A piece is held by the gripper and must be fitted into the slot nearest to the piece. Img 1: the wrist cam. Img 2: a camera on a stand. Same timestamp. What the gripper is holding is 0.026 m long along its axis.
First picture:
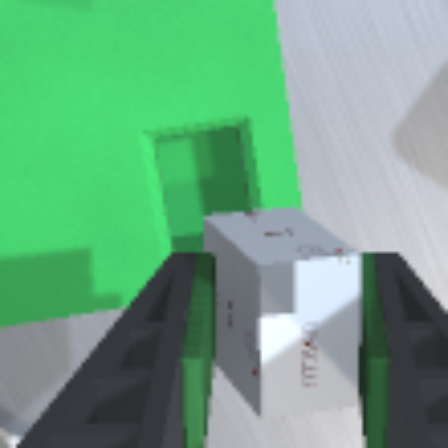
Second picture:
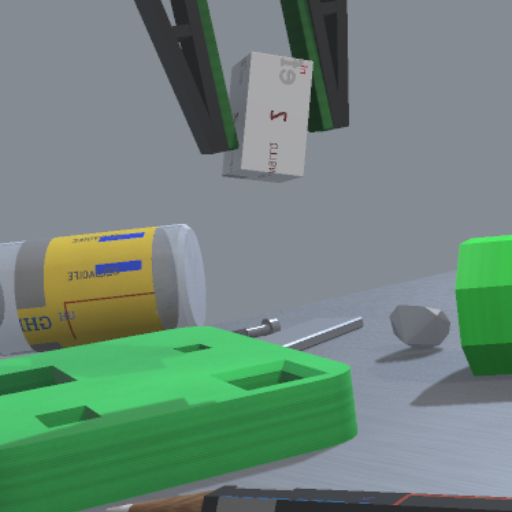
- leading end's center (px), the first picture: x=250, y=280
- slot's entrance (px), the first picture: x=206, y=195
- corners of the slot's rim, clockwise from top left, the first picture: x=152, y=141, x=239, y=127, x=257, y=248, x=173, y=261
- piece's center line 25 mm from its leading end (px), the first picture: x=309, y=336
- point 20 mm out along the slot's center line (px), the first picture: x=211, y=233
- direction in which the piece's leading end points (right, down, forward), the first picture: [-0.32, -0.31, 0.89]
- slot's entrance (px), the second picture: x=267, y=374
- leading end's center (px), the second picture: x=261, y=176
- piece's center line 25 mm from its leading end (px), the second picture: x=271, y=67
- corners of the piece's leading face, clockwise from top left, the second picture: x=221, y=176, x=240, y=169, x=303, y=176, x=280, y=183
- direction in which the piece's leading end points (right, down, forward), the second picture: [-0.08, 1.00, -0.06]
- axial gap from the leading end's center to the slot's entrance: 44.4 mm
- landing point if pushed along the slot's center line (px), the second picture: x=285, y=370
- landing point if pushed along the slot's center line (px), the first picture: x=231, y=189

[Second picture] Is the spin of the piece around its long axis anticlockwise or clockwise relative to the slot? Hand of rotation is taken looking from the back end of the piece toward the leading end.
clockwise

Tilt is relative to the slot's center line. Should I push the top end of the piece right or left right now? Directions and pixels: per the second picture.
Left

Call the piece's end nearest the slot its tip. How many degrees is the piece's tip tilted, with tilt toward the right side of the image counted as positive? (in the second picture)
-12°

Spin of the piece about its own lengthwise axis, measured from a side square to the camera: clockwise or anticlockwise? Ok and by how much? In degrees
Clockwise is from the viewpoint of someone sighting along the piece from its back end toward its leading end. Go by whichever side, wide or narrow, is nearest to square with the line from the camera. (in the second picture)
anticlockwise, 12°

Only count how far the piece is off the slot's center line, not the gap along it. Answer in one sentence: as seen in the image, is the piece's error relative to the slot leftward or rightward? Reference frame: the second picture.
Its error is rightward.

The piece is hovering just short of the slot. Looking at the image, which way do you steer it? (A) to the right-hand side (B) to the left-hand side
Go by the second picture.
B

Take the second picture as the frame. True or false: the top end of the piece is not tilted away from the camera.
False

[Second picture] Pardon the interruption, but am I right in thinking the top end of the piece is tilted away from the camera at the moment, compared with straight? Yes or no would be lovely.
Yes
